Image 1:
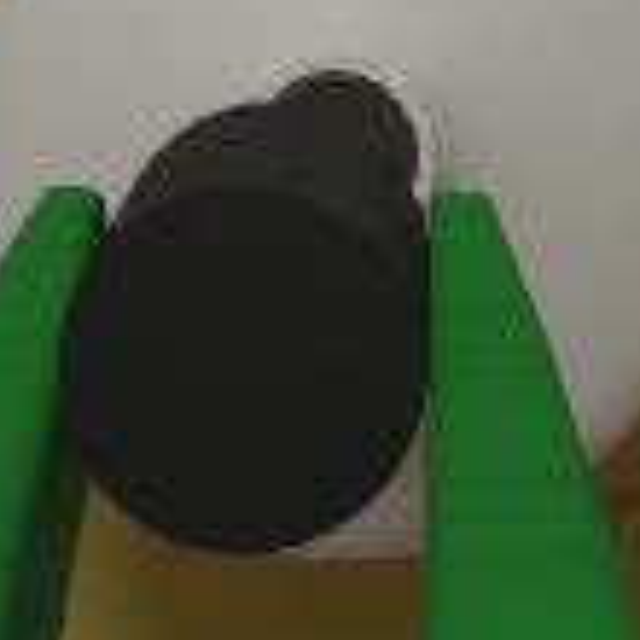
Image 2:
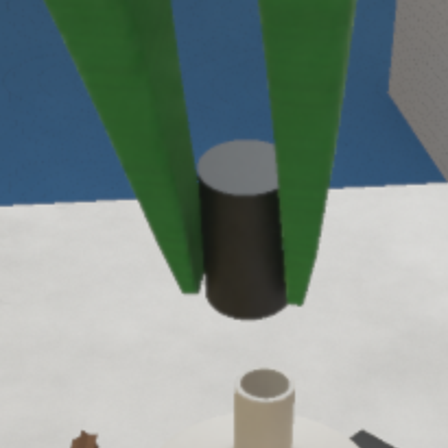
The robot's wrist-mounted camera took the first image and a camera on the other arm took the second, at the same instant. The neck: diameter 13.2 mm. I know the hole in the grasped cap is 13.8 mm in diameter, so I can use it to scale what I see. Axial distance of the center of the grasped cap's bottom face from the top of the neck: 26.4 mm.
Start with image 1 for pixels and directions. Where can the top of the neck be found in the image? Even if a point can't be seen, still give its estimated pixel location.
(334, 156)
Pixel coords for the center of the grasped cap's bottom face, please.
(272, 257)
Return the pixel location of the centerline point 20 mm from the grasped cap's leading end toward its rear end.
(253, 327)
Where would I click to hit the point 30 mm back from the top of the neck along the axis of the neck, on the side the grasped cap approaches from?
(325, 154)
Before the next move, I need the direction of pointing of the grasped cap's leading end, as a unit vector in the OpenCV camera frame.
[0.01, -0.03, 1.00]
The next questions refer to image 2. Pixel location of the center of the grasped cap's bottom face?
(249, 292)
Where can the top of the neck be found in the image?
(265, 383)
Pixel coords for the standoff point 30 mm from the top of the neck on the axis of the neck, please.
(269, 264)
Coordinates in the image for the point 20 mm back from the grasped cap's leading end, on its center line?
(247, 211)
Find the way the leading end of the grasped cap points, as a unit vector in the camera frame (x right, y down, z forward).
[-0.02, 0.72, 0.69]
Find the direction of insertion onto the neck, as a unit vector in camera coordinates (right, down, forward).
[-0.06, 0.81, 0.58]
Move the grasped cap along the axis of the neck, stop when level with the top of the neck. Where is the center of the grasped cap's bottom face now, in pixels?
(246, 397)
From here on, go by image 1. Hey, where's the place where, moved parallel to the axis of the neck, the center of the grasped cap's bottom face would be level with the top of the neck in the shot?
(286, 246)
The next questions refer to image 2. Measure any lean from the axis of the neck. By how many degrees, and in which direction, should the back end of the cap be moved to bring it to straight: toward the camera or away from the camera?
8°, away from the camera
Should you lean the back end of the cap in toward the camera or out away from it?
away
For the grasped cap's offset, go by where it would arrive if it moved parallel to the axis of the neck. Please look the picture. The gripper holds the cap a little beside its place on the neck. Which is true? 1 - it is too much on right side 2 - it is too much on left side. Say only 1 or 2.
2
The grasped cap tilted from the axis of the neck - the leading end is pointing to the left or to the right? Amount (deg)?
2 degrees right
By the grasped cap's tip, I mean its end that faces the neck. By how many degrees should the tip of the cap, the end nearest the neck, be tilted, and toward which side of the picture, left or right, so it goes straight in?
2° to the left
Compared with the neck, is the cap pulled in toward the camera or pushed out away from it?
Pulled in
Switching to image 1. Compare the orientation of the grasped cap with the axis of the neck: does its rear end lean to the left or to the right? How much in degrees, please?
1 degree left
